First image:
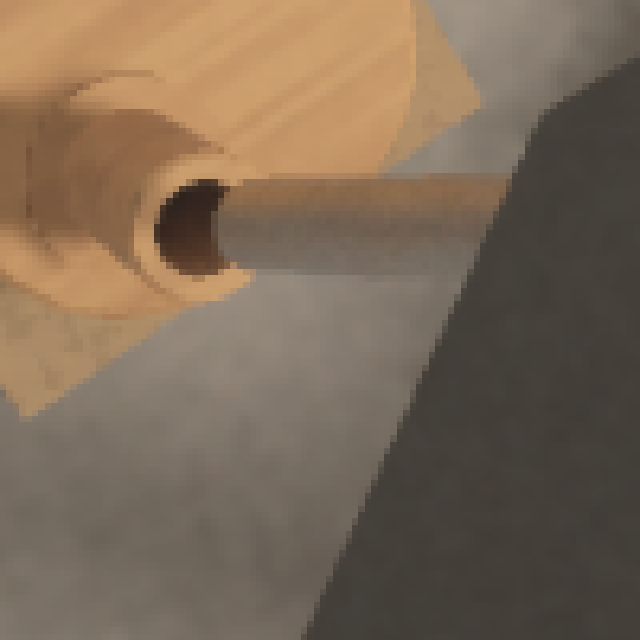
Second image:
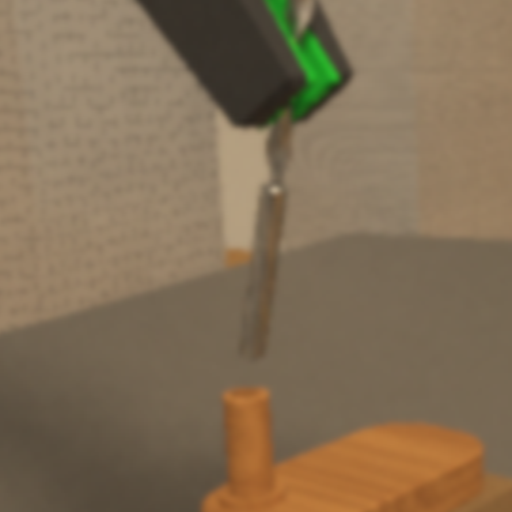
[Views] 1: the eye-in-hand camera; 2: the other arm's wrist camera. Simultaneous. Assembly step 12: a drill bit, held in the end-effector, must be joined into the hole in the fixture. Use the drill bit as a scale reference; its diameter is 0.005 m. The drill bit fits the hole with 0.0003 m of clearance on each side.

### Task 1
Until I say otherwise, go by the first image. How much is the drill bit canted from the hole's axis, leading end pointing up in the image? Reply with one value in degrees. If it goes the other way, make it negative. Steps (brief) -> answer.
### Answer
Leading end at (253, 224)
20 mm back along its center line: (436, 226)
If it were straight, that would be at (362, 297)
The difference has a component of 61.0 px up in the image
At about 21.18 px/mm, that's 61.0 / 21.18 = 2.9 mm
Its rear end leans asin(2.9 / 20) = 8° that way, so its leading end points down in the image
=> -8
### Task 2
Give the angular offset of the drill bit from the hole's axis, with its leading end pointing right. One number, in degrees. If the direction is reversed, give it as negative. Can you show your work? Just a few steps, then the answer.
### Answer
Leading end at (253, 224)
20 mm back along its center line: (436, 226)
If it were straight, that would be at (362, 297)
The difference has a component of 78.1 px right
At about 20.58 px/mm, that's 78.1 / 20.58 = 3.8 mm
Its rear end leans asin(3.8 / 20) = 11° that way, so its leading end points left
=> -11
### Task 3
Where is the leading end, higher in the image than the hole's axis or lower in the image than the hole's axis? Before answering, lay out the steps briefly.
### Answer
Leading end at (253, 224), hole at (203, 228)
Gap along the axis ≈ 7.5 mm
Pushed straight in, it lands at (218, 201)
Its miss has a component of 25.2 px up in the image
Scale that way ≈ 17.76 px/mm
Offset = 25.2 / 17.76 = 1.4 mm
=> Higher
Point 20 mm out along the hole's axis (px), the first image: (300, 298)
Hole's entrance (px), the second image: (245, 393)
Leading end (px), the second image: (251, 354)
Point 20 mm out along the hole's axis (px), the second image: (239, 289)
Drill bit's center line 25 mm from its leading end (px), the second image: (268, 227)
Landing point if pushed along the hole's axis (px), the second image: (254, 393)
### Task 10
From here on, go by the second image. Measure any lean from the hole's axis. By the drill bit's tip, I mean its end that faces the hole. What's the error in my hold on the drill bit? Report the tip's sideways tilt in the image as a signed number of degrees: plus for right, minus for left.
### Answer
-10°
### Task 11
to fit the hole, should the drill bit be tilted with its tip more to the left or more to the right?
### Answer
right
